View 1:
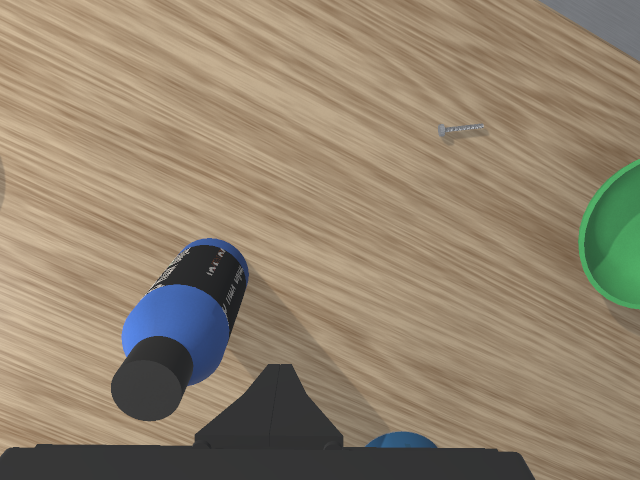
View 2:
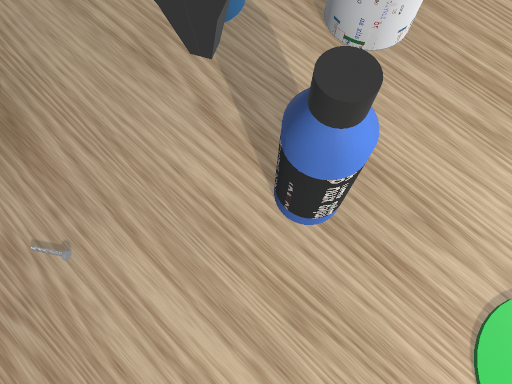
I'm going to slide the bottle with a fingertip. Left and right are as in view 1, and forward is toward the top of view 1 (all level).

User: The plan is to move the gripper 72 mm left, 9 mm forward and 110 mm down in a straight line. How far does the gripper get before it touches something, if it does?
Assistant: About 57 mm
